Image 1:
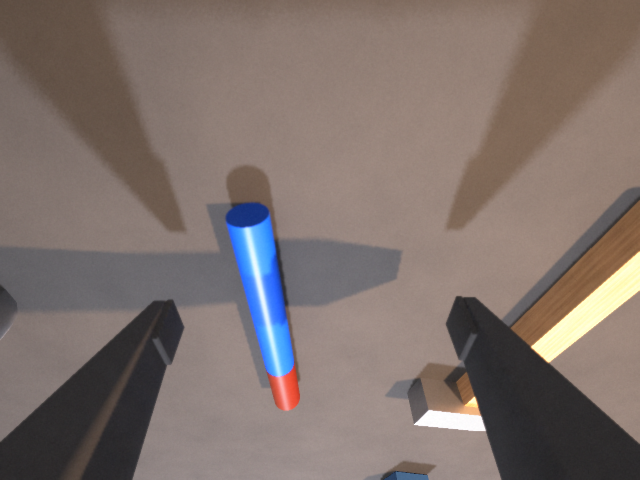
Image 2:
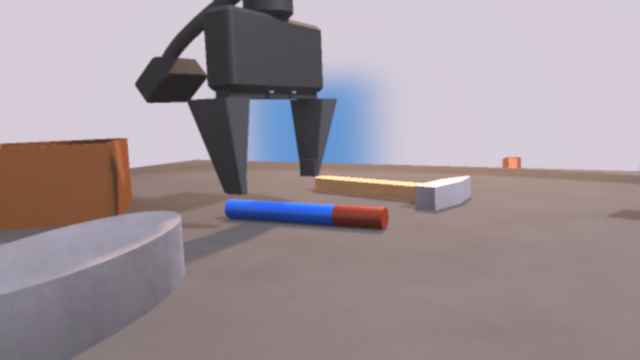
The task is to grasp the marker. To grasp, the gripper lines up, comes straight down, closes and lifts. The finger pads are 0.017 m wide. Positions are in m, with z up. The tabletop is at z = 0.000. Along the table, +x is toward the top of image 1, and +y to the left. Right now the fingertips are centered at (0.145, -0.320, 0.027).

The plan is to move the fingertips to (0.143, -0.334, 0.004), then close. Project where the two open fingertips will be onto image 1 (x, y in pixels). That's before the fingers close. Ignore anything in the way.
(229, 274) and (465, 271)

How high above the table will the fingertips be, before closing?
0.004 m

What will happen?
It's held firmly, and lifts cleanly.

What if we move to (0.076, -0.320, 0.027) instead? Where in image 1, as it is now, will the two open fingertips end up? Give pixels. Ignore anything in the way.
(214, 399) and (417, 395)

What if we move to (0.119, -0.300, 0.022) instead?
(155, 343) and (389, 340)

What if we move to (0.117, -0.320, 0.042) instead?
(187, 387) and (444, 383)
